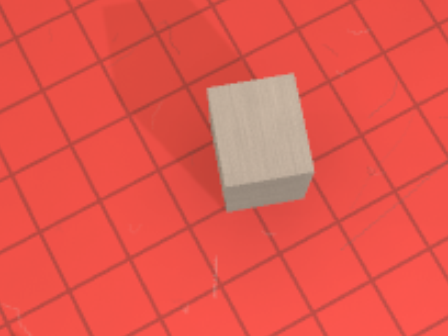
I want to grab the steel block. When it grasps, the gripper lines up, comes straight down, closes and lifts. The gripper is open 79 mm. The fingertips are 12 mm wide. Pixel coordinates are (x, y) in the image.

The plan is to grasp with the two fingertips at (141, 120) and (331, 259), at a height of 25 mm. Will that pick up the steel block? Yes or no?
No
